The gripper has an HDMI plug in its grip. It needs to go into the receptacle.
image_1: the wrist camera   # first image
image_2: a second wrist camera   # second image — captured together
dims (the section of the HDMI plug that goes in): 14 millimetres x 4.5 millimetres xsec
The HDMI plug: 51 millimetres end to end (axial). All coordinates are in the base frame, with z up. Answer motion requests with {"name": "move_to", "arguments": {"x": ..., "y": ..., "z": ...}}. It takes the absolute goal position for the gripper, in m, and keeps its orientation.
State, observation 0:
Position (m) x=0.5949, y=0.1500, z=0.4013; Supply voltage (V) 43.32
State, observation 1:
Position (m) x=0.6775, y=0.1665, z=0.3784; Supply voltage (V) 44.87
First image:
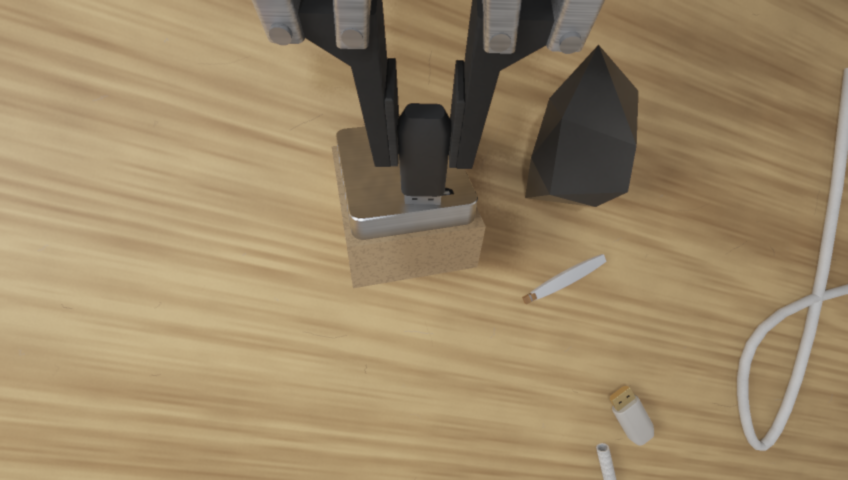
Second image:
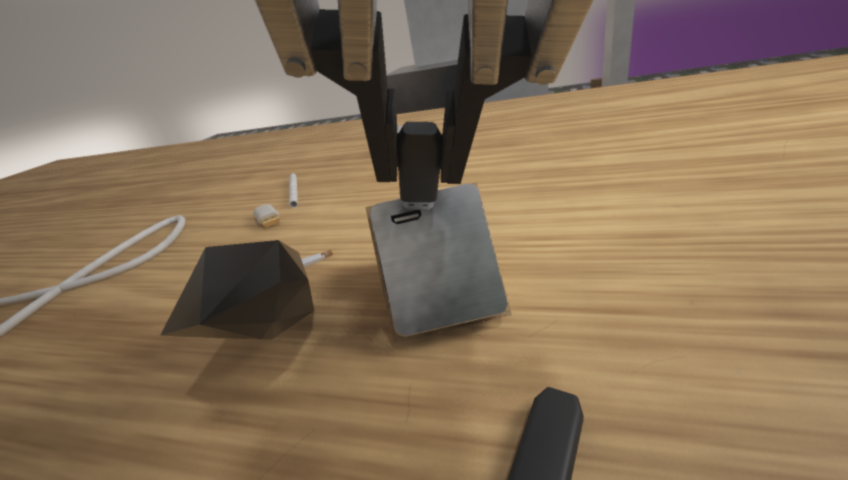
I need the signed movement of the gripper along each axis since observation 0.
x=0.0826, y=0.0165, z=-0.0229
